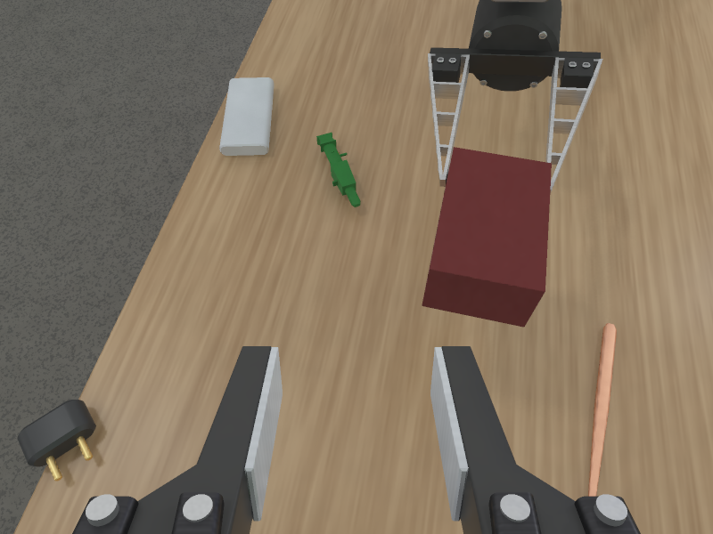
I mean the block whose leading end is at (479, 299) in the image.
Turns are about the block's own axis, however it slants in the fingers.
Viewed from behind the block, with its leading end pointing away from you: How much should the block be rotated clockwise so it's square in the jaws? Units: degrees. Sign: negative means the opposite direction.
7.3
